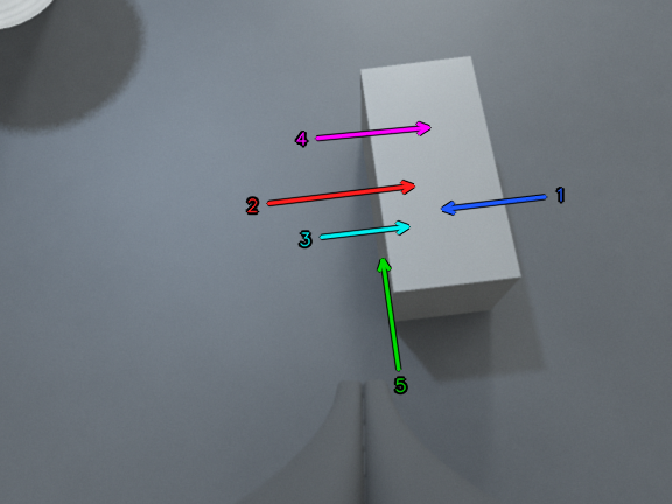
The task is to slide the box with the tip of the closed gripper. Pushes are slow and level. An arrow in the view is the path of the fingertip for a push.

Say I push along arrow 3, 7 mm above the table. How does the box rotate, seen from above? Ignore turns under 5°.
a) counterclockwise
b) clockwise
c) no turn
a
